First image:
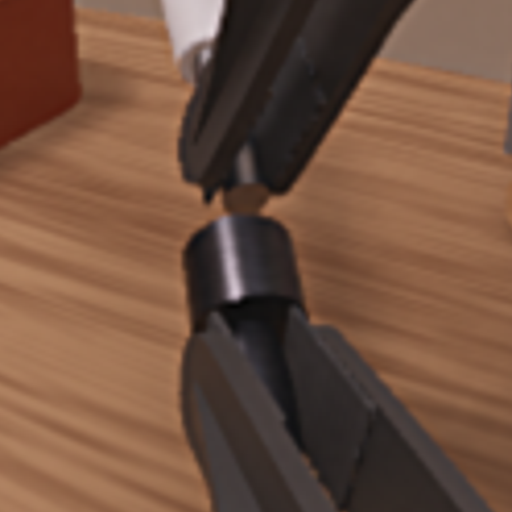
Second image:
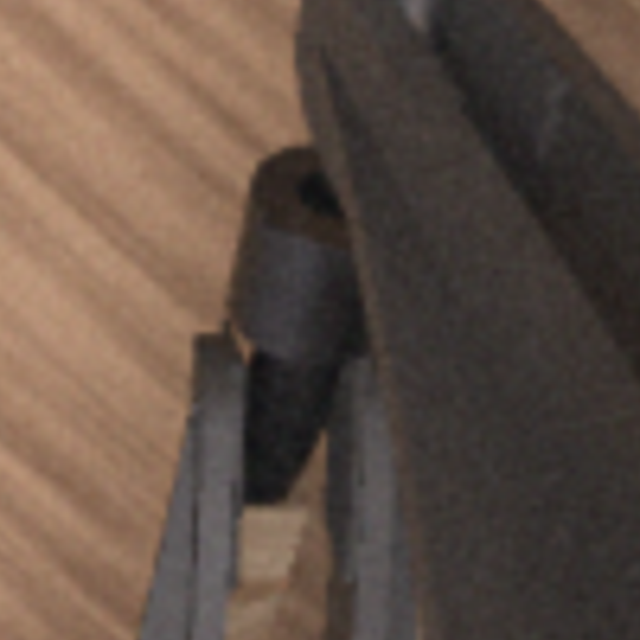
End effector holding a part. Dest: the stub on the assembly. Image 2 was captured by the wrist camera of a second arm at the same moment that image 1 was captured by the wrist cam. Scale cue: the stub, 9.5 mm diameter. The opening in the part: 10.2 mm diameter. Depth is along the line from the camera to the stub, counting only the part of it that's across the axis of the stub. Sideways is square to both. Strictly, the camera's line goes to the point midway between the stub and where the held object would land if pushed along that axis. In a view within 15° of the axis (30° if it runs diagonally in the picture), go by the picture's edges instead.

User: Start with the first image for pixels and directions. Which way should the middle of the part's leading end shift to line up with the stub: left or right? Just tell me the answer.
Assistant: Right

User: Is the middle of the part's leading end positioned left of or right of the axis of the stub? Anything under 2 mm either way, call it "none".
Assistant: Left

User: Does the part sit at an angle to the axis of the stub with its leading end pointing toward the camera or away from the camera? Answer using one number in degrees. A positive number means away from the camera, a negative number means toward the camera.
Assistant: 2
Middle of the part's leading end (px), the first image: (237, 250)
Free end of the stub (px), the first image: (246, 200)
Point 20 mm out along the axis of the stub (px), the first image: (265, 286)
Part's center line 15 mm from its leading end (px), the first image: (248, 317)
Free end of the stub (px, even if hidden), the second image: (382, 133)
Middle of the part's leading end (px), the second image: (338, 192)
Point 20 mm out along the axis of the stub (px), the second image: (353, 269)
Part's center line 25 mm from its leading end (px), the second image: (298, 350)
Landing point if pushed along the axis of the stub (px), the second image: (353, 121)
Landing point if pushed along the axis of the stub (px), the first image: (228, 207)

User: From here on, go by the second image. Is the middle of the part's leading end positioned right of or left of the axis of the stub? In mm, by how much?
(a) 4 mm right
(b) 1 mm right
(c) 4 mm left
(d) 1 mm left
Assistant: c

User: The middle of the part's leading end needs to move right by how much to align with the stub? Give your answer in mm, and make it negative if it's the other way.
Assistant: 4
